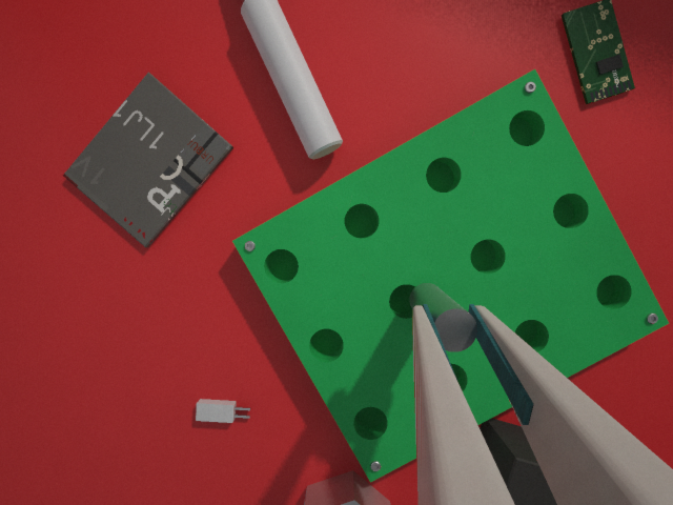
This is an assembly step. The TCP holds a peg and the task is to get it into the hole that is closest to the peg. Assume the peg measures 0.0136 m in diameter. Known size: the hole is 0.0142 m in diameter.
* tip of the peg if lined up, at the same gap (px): (407, 302)

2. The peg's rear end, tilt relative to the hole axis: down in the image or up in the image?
down
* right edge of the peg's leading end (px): (443, 299)

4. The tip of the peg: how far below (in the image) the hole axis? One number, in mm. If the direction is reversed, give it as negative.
-1.4
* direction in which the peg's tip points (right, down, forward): [0.00, -0.12, 0.99]
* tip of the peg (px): (426, 299)
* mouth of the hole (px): (406, 301)

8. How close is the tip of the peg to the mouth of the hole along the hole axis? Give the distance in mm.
Can't tell exactly from nearly end-on: probably 0 to 16 mm. A side view would settle it.
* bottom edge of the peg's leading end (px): (425, 315)
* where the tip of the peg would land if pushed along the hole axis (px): (424, 298)
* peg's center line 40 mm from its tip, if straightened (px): (454, 322)
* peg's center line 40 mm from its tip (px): (455, 330)
